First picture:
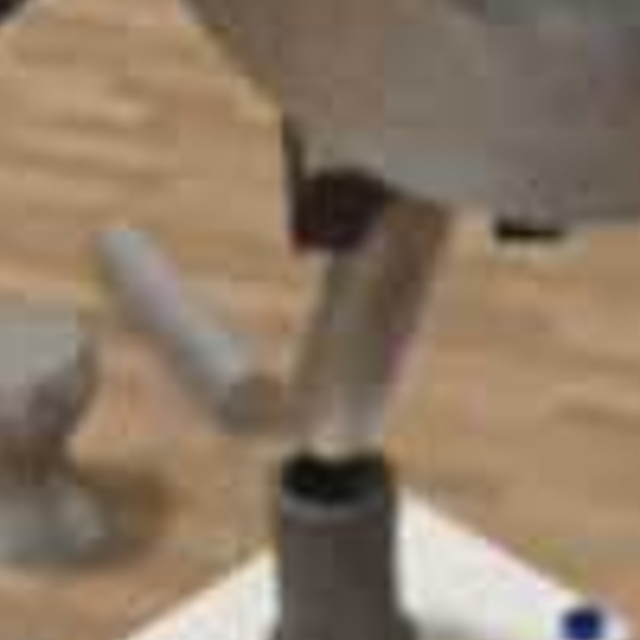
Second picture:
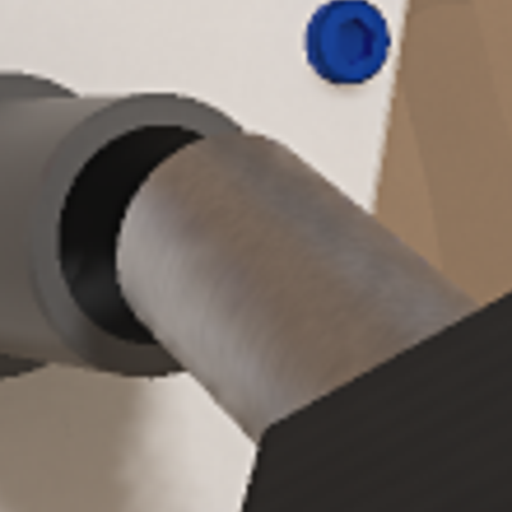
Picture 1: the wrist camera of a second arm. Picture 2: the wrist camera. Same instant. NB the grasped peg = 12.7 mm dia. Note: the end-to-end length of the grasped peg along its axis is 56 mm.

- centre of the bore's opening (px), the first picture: (331, 475)
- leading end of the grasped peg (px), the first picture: (328, 418)
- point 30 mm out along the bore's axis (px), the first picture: (320, 278)
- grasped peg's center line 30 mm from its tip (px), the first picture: (387, 249)
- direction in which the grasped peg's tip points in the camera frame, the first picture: [-0.32, 0.67, 0.67]
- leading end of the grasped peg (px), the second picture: (220, 238)
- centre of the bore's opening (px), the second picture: (158, 233)
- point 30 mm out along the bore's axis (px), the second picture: (390, 248)
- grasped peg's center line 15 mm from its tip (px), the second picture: (331, 342)
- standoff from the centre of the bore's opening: 9.1 mm
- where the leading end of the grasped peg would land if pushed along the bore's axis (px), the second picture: (159, 234)
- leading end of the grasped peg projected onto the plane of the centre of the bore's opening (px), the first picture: (331, 475)
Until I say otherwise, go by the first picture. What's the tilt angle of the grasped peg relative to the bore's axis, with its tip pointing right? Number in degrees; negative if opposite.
-15
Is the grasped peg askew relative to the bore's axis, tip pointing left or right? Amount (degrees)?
left, 15°
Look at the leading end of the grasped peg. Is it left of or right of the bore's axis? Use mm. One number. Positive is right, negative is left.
0.0
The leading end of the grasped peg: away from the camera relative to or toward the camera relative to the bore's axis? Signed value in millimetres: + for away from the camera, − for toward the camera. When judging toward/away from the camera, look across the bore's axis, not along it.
0.0
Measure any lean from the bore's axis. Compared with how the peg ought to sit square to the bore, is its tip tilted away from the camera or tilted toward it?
Away from the camera
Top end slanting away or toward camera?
toward
